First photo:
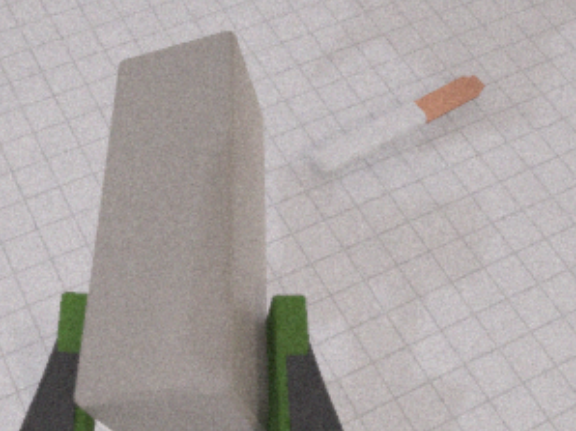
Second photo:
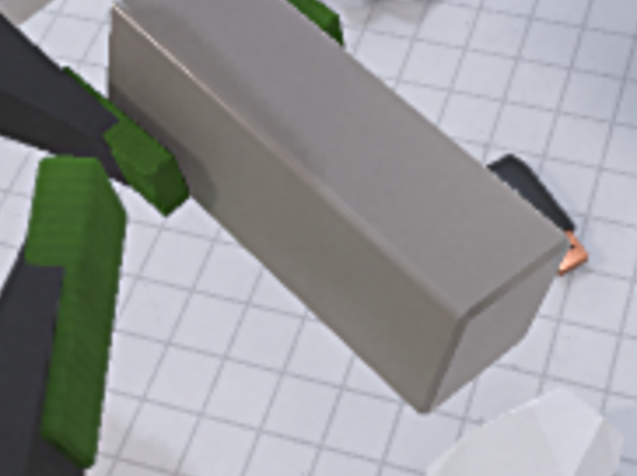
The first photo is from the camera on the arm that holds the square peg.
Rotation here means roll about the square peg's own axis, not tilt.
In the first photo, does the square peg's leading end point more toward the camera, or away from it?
away
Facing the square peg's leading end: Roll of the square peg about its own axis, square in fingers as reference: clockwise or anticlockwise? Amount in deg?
clockwise, 21°
